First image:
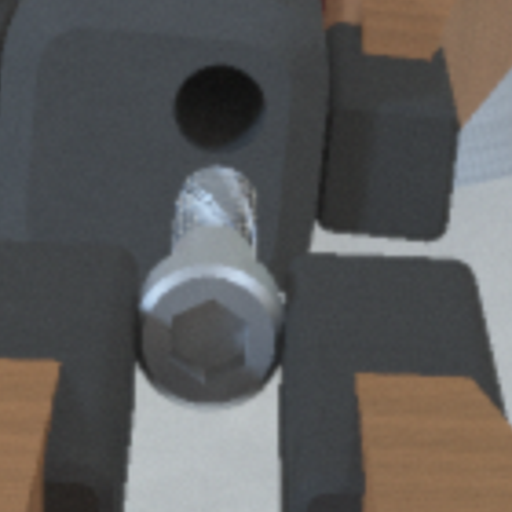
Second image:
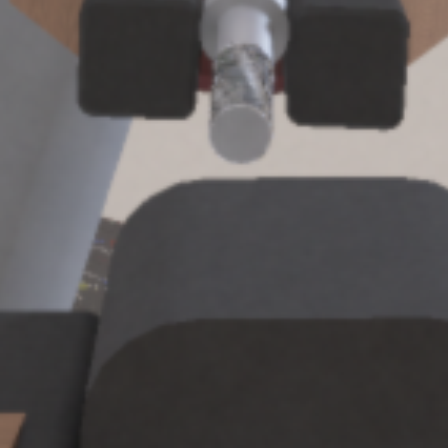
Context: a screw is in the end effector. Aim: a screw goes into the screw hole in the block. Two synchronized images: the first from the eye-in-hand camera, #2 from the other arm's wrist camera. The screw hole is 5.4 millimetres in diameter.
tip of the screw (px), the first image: (216, 204)
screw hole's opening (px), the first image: (219, 109)
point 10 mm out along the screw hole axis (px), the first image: (217, 153)
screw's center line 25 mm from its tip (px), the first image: (208, 336)
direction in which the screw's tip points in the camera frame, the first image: [0.03, -0.21, 0.98]
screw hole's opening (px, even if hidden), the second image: (237, 286)
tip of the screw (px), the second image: (240, 135)
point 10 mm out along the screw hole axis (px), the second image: (239, 225)
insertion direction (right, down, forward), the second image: [0.02, 0.33, -0.94]
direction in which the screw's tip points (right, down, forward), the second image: [0.01, 0.39, -0.92]
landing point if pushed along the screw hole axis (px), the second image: (237, 265)
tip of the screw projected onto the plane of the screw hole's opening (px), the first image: (222, 90)

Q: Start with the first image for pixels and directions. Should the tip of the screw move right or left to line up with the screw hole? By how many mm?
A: left, 0.1 mm

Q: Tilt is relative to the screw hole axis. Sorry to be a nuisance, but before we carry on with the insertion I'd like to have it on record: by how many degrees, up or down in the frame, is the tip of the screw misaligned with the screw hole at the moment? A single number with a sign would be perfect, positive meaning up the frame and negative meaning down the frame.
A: -3°

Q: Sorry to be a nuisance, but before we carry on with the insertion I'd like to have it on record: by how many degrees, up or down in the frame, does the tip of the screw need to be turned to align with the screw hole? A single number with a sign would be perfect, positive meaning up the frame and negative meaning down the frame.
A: +3°

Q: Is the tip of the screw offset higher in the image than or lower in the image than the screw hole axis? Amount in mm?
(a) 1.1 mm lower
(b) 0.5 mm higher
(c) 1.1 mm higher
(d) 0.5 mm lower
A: c

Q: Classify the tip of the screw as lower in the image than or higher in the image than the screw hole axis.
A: higher
